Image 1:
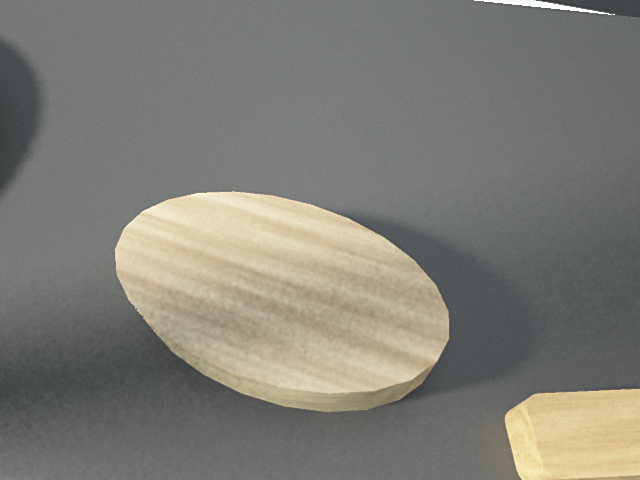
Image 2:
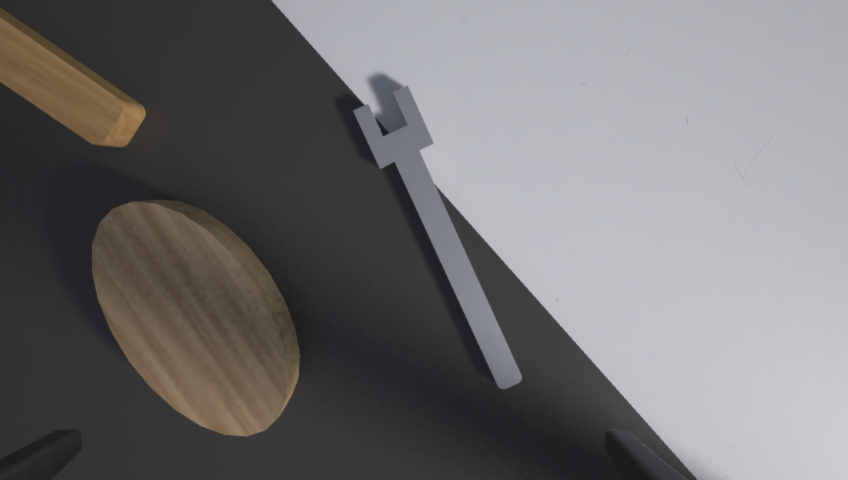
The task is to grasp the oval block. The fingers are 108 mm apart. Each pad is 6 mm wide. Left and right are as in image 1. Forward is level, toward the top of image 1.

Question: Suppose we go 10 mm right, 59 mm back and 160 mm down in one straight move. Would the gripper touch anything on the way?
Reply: No.
